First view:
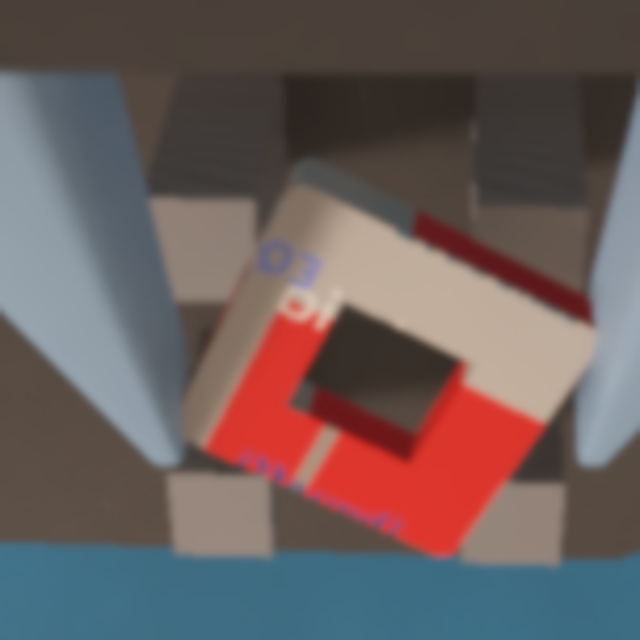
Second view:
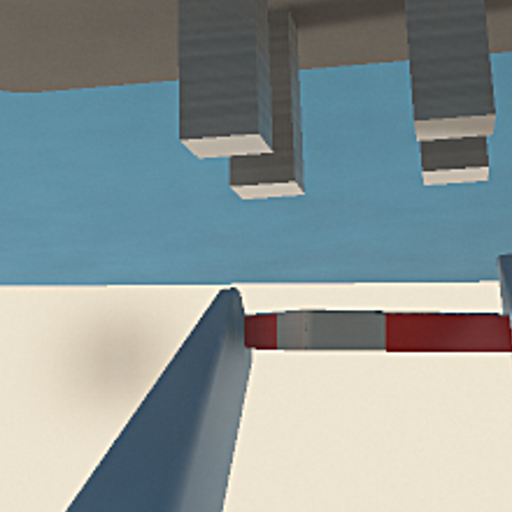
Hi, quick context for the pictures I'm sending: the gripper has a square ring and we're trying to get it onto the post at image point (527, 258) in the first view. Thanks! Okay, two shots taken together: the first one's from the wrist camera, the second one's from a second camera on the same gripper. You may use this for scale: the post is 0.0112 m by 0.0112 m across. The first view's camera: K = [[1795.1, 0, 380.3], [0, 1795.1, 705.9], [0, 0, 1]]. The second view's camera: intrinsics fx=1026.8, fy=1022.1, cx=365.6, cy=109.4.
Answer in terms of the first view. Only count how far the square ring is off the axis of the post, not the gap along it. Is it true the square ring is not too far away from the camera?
Yes

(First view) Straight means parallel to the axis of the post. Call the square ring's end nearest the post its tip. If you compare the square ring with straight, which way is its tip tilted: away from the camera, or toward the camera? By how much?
Toward the camera, 3.1 degrees

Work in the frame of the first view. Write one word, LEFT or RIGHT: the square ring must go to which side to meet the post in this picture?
RIGHT

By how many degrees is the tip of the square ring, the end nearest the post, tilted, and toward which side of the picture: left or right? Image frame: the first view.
4.3° to the right

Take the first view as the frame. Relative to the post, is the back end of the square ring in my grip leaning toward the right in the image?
No

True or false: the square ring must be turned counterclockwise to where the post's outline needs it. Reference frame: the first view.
True

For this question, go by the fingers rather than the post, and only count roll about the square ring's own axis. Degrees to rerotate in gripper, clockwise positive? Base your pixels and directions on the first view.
-25.9°

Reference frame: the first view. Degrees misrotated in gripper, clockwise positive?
+25.9°

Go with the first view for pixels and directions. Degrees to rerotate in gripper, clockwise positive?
-25.9°
